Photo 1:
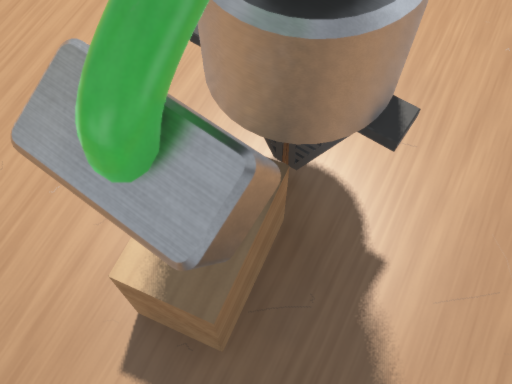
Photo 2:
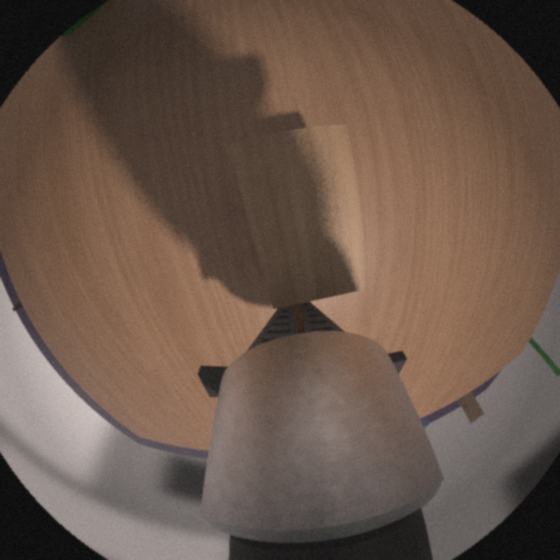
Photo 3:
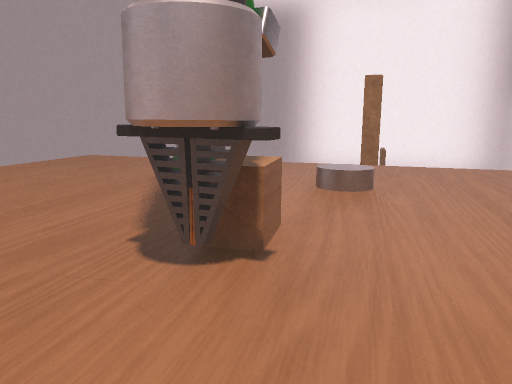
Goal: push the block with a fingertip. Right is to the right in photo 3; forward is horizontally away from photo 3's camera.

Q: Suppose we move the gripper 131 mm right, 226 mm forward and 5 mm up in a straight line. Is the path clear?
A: No.
